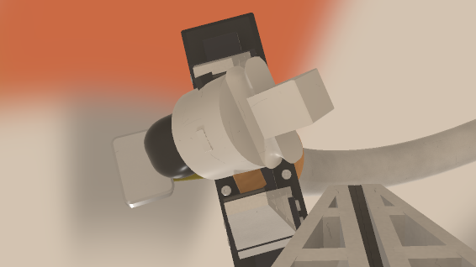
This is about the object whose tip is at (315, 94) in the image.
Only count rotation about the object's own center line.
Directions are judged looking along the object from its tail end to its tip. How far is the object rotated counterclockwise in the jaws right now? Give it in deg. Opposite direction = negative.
-17

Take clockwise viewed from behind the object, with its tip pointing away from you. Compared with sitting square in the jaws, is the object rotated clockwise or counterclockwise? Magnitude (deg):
Clockwise, 17°

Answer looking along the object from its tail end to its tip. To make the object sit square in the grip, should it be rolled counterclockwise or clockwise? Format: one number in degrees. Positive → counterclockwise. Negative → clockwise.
17
